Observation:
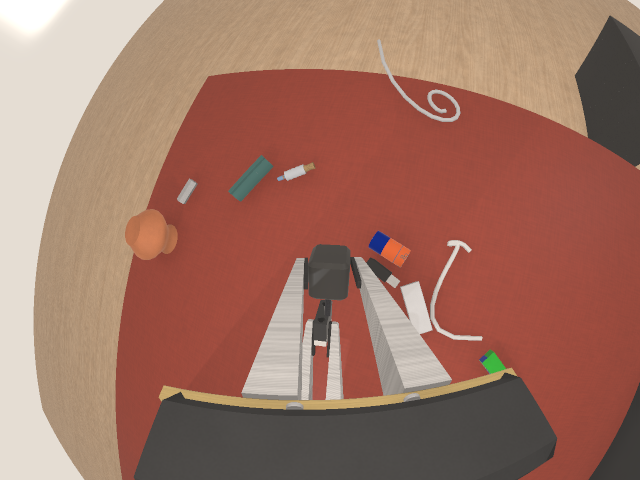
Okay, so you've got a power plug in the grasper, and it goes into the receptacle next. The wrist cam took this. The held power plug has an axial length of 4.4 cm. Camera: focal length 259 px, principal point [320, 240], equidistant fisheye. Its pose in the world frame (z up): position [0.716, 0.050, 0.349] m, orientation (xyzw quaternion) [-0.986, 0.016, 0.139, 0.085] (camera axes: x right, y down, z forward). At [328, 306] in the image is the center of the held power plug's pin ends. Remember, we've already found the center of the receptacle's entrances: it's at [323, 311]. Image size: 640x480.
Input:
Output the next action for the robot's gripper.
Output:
Turn the power plug 3.3 degrees clockwise, as seen from its rear end. Shift the power plug 4 mm left. Then slide it straight in.
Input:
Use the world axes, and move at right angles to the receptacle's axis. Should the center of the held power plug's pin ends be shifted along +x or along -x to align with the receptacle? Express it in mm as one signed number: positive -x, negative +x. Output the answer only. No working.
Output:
4
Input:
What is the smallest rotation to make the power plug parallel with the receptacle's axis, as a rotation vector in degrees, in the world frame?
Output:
[0, 0, 0]
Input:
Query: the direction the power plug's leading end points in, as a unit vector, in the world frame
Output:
[-0.17, -0.83, -0.53]
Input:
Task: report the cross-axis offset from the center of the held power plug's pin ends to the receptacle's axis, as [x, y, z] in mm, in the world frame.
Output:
[-3.9, 0.4, 0.6]
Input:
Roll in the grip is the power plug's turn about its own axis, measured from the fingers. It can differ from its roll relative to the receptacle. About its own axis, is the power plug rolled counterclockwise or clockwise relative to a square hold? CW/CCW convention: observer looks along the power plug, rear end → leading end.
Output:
Clockwise
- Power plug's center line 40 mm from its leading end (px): [330, 258]
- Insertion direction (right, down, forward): [-0.01, 0.91, 0.41]
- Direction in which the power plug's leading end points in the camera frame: [-0.01, 0.91, 0.41]
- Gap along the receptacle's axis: 5 mm
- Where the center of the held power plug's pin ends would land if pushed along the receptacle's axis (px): [328, 311]
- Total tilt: 0.0 degrees
